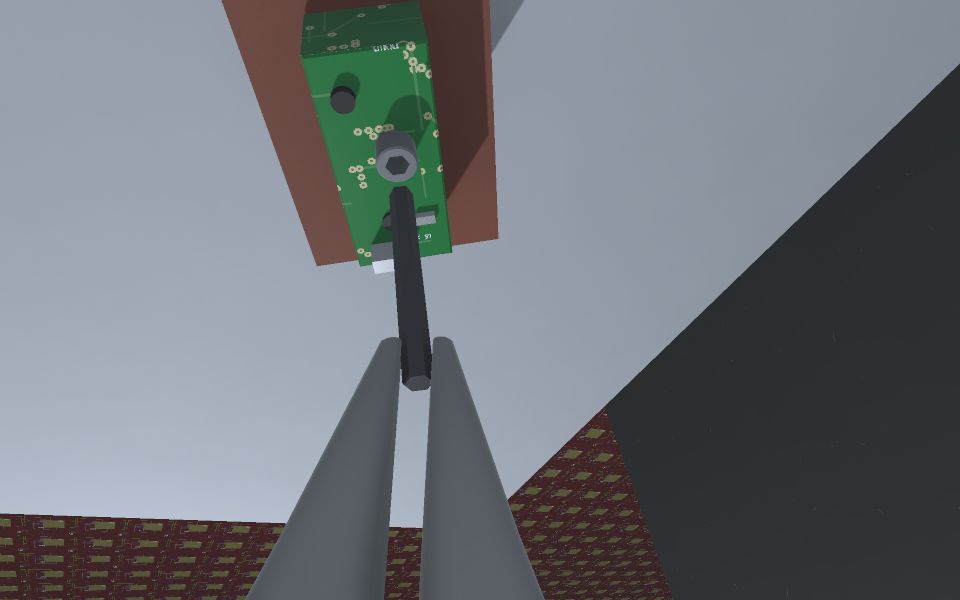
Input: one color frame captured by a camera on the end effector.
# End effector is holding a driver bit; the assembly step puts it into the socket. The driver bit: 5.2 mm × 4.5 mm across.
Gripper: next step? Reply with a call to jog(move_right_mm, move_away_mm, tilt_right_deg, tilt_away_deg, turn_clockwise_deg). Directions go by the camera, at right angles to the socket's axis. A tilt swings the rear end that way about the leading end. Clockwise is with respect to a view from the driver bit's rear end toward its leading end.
jog(0.0, -0.8, 1, 2, -3)
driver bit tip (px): (400, 194)
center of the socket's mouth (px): (397, 165)
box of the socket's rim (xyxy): [385, 155, 409, 175]
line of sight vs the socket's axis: 34°
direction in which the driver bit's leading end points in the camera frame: [-0.14, -0.71, 0.68]
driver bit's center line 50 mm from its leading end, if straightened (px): (423, 379)
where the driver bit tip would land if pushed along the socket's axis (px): (397, 168)
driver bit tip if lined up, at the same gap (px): (400, 191)
